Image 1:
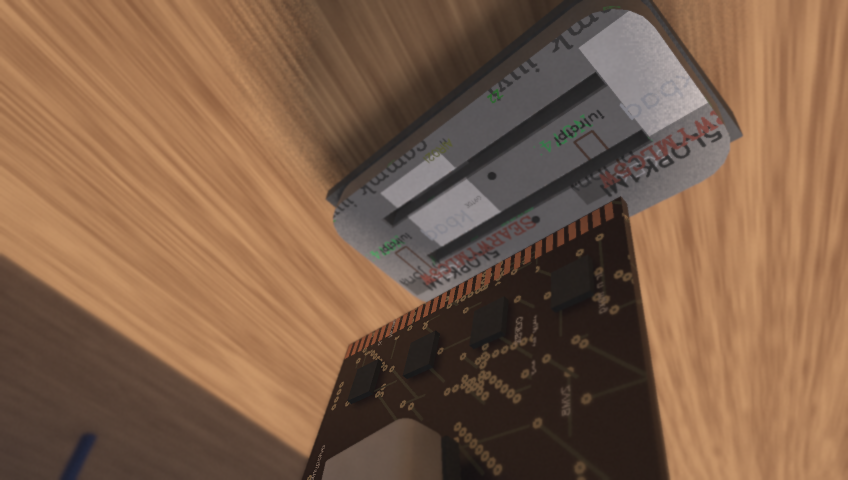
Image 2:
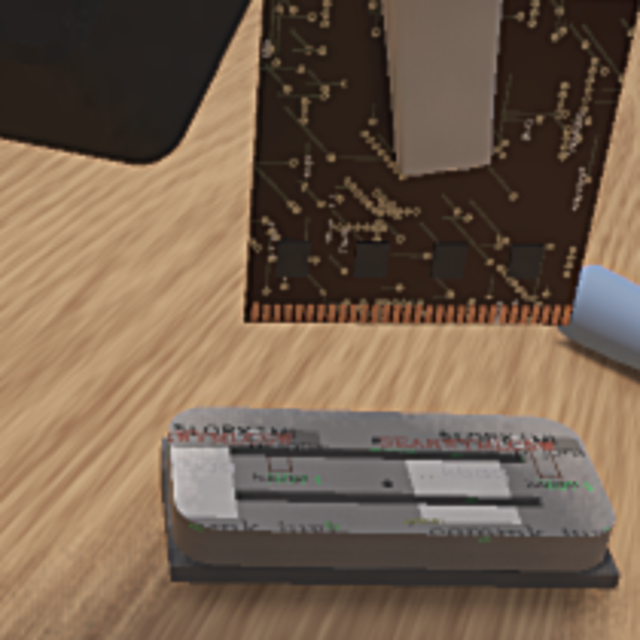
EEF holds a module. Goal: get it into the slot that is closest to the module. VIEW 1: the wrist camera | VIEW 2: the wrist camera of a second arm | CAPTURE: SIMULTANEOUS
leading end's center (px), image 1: [463, 285]
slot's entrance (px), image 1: [478, 161]
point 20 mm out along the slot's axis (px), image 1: [466, 219]
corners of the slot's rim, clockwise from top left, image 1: [382, 219], [595, 72], [605, 84], [391, 227]
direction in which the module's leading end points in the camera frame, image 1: [0.18, -0.65, 0.74]
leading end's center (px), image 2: [407, 322]
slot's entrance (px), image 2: [391, 498]
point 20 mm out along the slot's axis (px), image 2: [406, 413]
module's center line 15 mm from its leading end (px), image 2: [418, 247]
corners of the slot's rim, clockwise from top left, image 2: [236, 490], [539, 497], [543, 506], [237, 499]
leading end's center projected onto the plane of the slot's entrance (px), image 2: [377, 498]
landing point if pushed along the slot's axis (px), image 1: [487, 154]

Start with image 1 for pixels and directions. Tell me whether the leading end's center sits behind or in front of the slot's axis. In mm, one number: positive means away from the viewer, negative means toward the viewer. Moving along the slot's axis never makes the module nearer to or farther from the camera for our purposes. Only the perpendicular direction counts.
-2.3

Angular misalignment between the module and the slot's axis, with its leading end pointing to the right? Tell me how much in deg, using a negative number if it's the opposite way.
0

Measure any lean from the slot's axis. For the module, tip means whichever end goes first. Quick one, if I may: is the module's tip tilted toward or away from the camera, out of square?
Away
